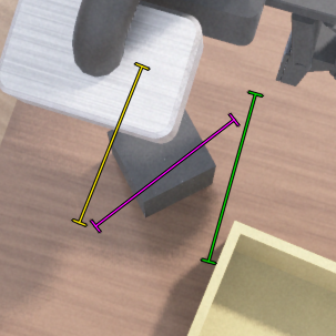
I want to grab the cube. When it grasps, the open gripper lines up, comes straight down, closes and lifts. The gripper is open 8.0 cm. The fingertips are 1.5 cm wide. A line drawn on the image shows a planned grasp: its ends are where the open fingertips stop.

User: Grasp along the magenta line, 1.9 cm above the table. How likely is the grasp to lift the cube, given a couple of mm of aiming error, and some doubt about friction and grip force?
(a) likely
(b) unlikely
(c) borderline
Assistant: a
